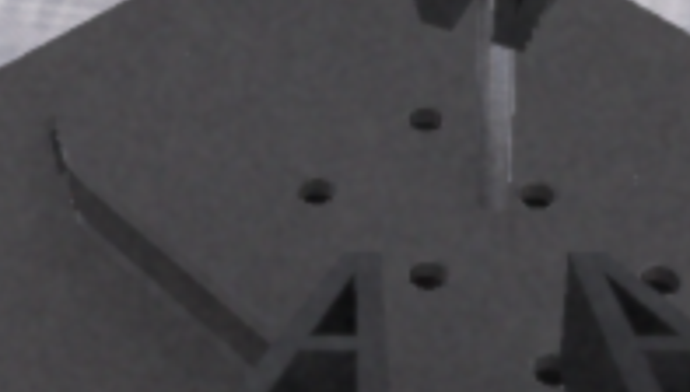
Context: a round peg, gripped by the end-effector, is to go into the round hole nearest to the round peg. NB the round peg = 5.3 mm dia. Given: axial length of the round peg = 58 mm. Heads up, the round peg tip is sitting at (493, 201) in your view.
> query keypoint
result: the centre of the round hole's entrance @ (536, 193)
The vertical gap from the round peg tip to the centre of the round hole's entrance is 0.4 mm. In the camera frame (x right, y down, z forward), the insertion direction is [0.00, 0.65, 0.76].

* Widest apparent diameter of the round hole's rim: 37 px
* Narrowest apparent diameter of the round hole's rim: 26 px
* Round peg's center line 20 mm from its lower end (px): (495, 108)
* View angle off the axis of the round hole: 45°
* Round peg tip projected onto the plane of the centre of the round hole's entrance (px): (493, 202)
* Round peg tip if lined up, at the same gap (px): (537, 192)

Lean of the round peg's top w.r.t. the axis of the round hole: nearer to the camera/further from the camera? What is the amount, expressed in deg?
Further, 1°

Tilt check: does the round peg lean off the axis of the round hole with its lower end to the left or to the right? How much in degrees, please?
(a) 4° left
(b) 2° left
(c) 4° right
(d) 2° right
c

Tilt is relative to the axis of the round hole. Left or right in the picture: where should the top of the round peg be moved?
Right

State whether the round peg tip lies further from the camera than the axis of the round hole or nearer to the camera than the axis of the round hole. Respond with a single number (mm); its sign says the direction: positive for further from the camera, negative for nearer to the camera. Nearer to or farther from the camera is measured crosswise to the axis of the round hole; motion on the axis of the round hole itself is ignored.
-3.4

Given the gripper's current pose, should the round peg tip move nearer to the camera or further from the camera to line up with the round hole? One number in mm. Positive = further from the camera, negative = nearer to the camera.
+3.4
